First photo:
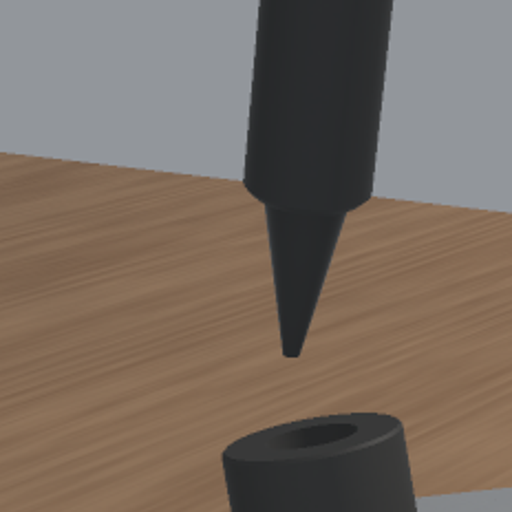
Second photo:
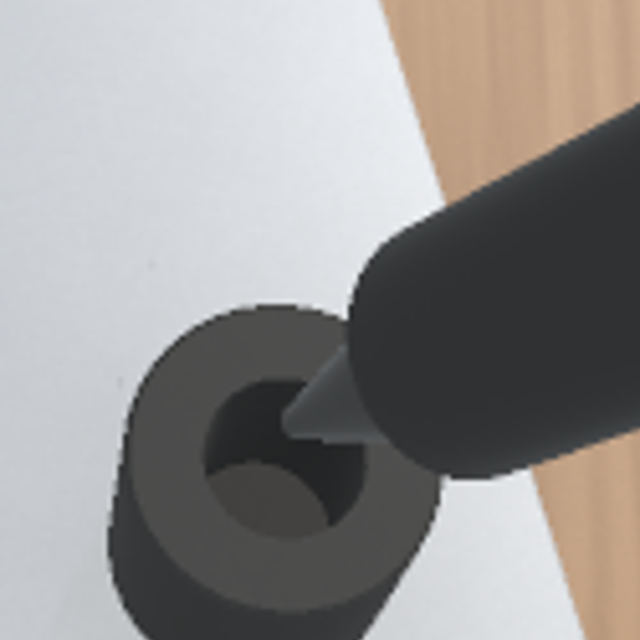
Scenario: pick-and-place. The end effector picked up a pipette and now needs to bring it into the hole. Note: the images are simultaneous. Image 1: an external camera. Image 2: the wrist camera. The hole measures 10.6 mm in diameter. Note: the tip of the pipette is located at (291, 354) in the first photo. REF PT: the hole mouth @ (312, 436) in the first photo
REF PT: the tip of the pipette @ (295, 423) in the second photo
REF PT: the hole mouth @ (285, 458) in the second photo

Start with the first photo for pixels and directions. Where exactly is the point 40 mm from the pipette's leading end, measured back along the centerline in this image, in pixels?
(325, 14)
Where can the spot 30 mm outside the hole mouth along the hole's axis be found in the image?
(267, 176)
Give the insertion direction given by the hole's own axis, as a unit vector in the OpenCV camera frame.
[0.14, 0.98, 0.15]
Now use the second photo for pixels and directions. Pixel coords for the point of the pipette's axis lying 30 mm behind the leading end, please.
(557, 308)
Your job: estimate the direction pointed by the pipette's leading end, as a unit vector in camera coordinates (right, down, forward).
[-0.52, 0.05, 0.85]
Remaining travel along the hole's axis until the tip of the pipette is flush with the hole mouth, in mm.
10 mm
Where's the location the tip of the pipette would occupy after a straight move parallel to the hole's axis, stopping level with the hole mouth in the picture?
(278, 468)
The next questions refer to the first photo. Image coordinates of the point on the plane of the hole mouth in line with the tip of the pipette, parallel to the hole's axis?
(305, 438)
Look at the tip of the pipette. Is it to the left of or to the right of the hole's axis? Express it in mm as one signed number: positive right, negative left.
-1
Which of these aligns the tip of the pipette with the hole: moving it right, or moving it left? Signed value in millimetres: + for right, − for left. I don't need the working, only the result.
1
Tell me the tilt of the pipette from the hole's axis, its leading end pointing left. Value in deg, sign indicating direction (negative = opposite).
14
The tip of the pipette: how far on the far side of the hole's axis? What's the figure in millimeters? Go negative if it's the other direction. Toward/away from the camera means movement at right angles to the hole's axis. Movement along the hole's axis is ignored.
0
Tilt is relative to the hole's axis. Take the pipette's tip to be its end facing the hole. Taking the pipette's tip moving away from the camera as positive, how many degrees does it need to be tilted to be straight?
-15°
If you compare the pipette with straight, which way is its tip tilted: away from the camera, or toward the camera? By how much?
Away from the camera, 15 degrees
